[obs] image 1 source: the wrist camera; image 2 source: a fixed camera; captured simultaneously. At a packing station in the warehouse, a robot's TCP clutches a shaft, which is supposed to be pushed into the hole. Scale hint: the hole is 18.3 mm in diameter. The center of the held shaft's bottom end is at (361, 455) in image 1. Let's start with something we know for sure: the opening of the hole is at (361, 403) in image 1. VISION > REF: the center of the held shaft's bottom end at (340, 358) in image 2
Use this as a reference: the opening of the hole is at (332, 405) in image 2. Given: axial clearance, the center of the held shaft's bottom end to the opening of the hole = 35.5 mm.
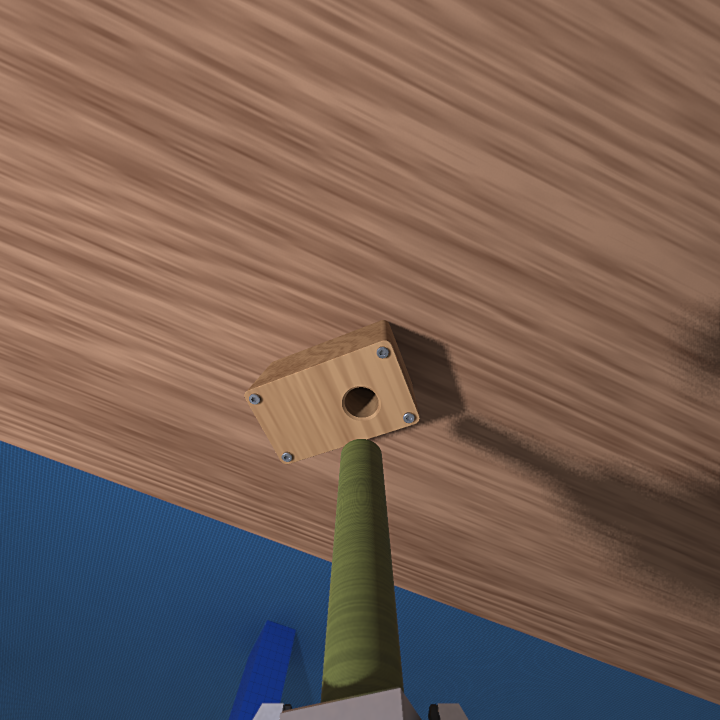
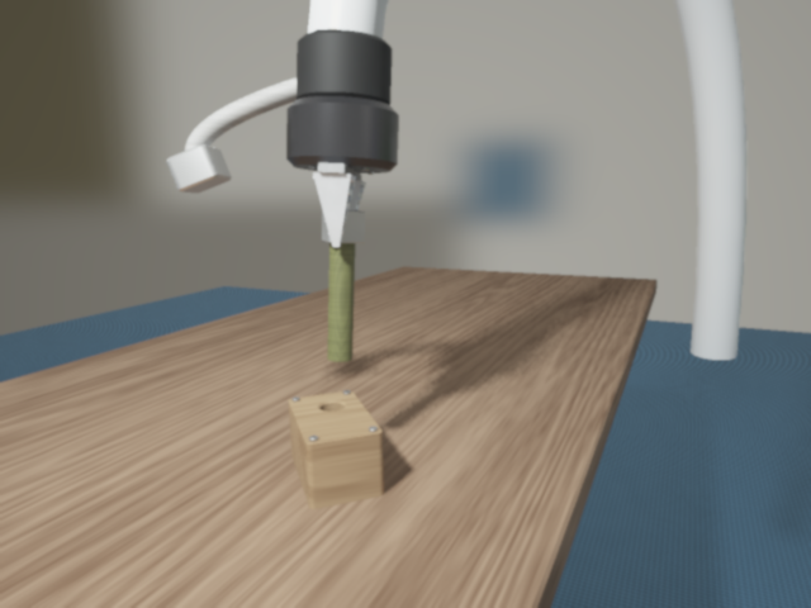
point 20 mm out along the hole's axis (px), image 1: (359, 423)
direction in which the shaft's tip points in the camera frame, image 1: [0.00, -0.39, 0.92]
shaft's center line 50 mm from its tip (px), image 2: (341, 290)
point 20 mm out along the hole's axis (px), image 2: (330, 379)
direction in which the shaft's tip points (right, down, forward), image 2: [-0.04, 0.99, 0.15]
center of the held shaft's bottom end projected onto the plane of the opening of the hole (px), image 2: (341, 404)
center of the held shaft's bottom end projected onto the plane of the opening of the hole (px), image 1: (364, 415)
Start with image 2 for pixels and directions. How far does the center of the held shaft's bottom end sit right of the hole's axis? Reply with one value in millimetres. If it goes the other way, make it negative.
7.2
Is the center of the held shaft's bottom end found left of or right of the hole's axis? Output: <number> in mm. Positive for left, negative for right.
-7.2
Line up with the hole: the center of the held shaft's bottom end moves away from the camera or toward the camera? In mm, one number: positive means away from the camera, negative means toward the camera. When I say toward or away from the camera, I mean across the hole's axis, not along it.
-0.5
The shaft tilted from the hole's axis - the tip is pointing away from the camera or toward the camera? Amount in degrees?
toward, 3 degrees
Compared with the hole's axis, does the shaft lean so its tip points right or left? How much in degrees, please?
left, 4 degrees
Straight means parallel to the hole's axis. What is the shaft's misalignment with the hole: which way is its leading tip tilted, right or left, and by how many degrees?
Left, 4 degrees
